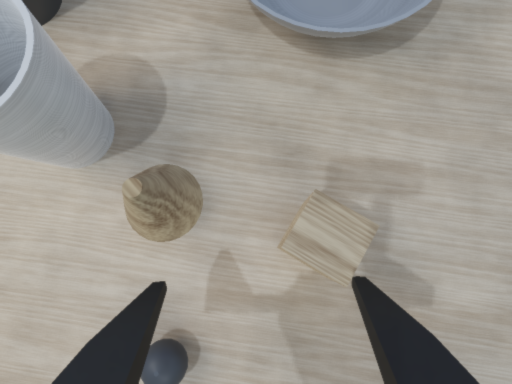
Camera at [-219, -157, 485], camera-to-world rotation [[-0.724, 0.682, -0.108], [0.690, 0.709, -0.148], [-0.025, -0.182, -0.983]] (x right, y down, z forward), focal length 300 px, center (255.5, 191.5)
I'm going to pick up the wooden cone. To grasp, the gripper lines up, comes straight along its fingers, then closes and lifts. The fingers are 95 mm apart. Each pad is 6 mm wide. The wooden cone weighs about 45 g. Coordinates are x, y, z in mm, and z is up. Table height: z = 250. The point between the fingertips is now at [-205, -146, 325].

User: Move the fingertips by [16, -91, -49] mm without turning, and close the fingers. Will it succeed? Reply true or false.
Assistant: true

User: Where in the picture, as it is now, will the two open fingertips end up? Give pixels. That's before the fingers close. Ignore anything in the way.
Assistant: [88, 196] and [221, 192]
